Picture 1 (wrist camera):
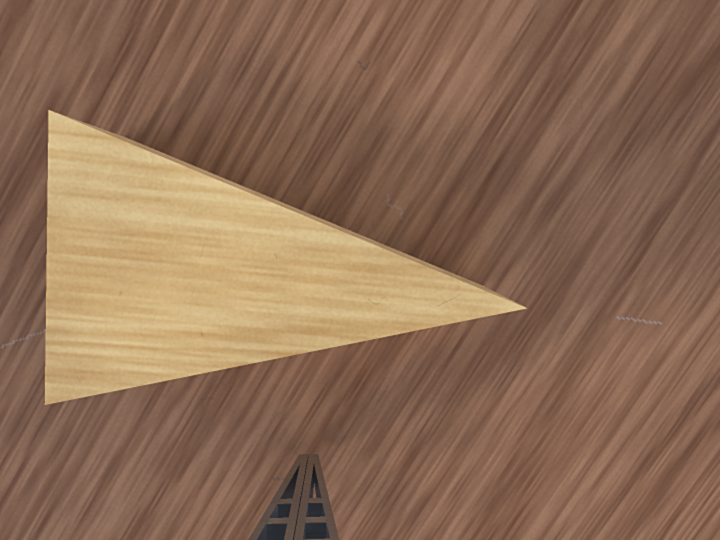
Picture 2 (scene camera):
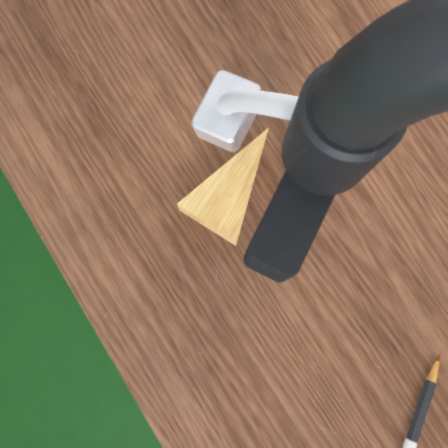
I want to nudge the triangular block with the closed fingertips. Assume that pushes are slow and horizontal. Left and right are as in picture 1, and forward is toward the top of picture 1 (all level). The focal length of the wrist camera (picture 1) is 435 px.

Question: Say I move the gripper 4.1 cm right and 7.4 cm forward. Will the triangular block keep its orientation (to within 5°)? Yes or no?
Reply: No

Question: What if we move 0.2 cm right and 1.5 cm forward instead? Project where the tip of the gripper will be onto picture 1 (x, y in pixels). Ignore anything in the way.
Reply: (315, 412)
